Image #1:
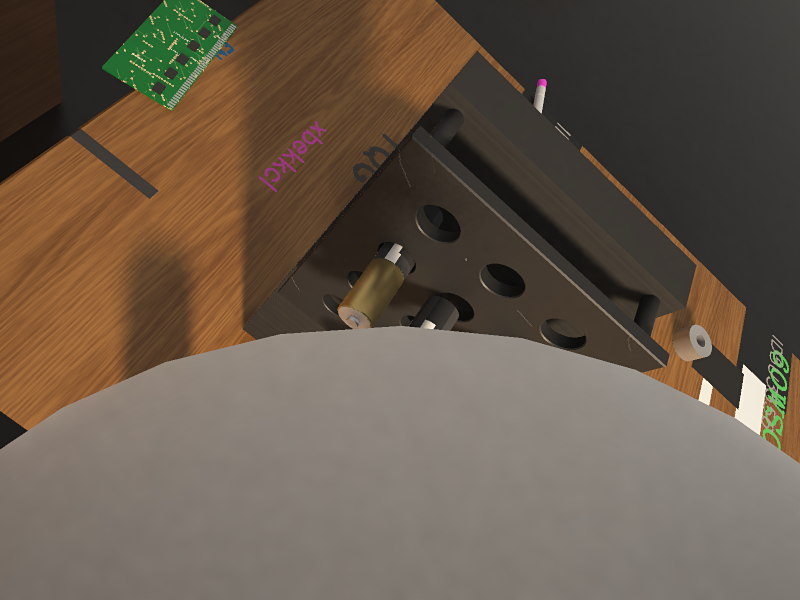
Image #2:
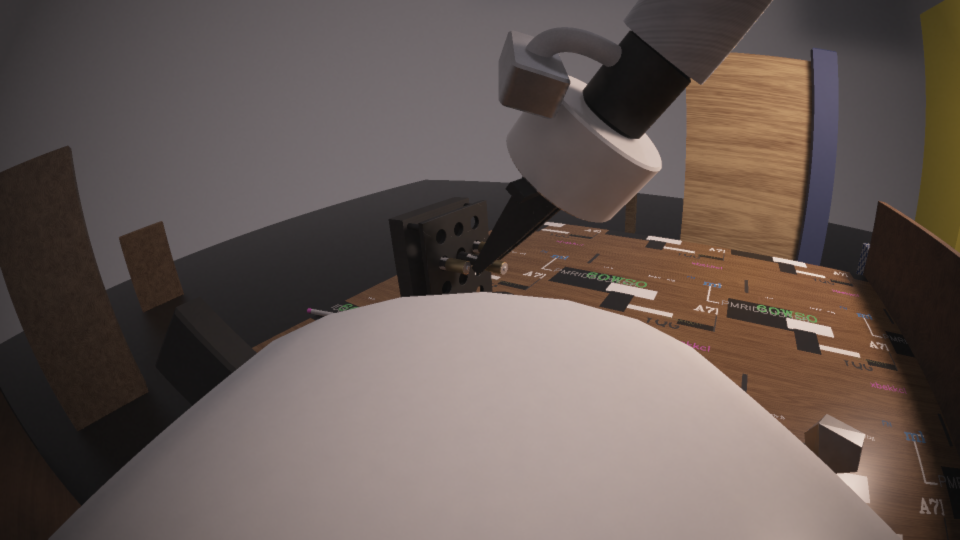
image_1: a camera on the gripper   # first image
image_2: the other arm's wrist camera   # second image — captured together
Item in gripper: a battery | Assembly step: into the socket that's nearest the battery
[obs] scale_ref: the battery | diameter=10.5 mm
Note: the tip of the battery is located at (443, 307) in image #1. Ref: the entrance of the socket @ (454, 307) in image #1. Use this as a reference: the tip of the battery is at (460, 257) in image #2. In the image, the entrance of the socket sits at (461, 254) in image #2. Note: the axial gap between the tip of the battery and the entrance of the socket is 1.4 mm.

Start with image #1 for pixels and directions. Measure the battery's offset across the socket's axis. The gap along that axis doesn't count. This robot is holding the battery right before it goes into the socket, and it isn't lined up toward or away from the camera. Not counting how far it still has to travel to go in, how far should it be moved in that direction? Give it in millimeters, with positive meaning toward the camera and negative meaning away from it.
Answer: +1 mm

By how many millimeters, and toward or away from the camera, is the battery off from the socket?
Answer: 1 mm away from the camera.

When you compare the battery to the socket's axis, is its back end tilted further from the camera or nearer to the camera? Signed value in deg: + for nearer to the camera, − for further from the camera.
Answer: -2

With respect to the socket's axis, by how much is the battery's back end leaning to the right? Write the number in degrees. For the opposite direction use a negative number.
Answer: -3
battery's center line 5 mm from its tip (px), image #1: (434, 320)
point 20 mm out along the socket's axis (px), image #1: (424, 361)
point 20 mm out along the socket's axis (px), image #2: (480, 258)
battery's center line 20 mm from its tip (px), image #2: (479, 262)
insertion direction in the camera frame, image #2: [-0.81, -0.17, 0.55]
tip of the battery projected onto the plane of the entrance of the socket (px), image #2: (459, 257)
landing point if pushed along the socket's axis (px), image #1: (445, 304)

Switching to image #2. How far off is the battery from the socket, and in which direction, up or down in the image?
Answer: 2 mm down

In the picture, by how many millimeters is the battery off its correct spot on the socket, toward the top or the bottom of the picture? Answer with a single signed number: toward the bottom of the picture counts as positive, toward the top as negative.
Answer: +2 mm
